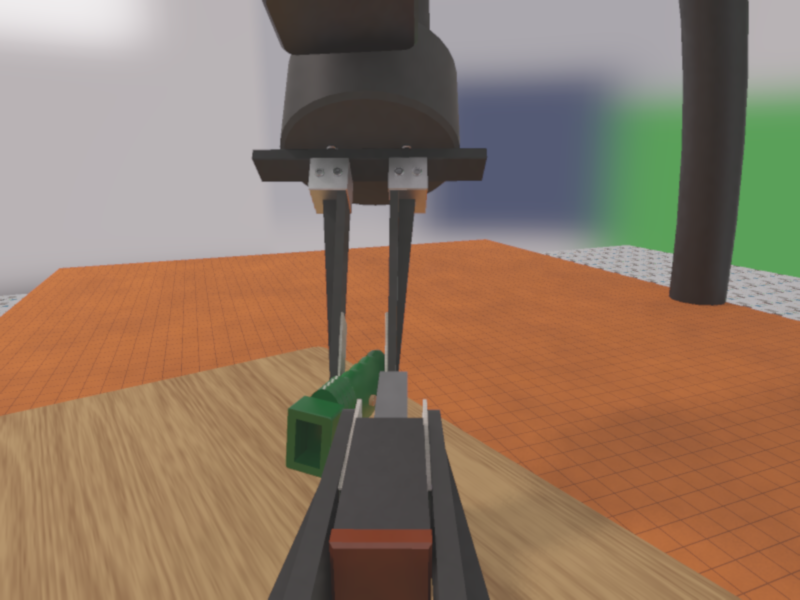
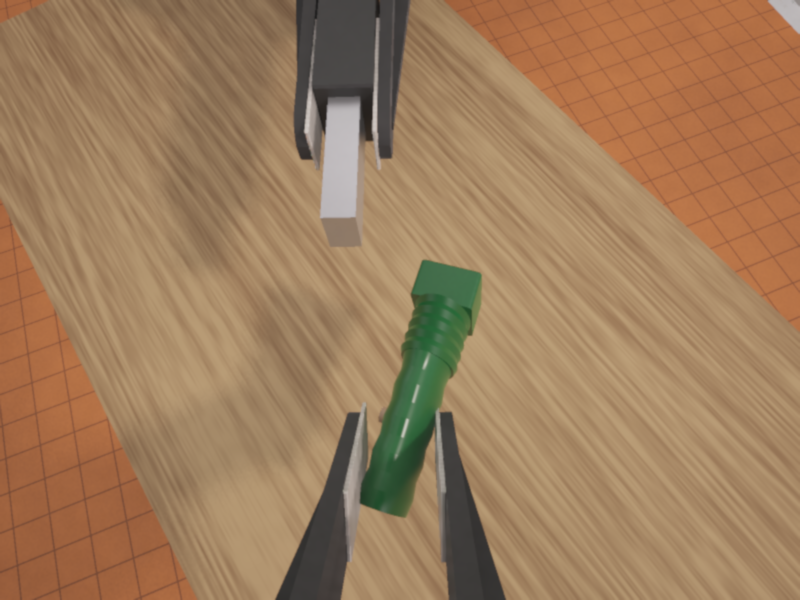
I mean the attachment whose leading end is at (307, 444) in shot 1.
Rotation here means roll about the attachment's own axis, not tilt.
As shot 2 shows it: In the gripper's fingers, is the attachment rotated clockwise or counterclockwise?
counterclockwise

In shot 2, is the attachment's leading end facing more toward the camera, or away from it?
away

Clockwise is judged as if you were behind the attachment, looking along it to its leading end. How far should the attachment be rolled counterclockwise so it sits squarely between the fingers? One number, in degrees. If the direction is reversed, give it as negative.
-6

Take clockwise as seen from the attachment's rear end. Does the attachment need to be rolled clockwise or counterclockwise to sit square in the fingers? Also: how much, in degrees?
clockwise, 6 degrees

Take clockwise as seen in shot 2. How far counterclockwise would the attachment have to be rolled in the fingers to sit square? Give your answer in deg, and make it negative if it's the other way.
-6
